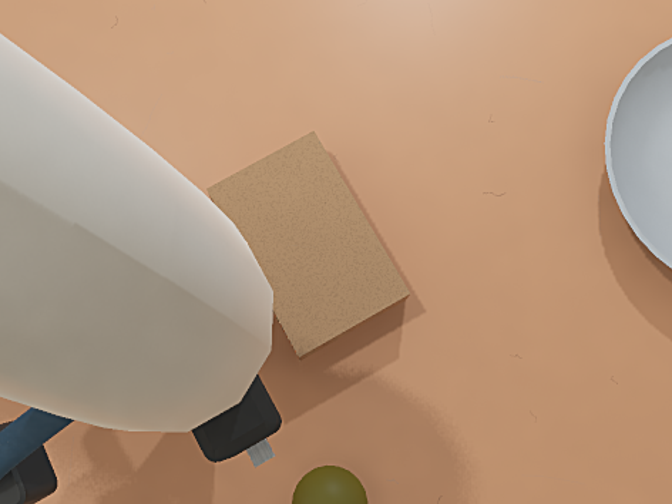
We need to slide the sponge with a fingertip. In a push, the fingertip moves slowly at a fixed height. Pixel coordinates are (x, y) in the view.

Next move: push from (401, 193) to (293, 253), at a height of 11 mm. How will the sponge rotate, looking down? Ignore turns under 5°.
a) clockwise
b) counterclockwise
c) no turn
c
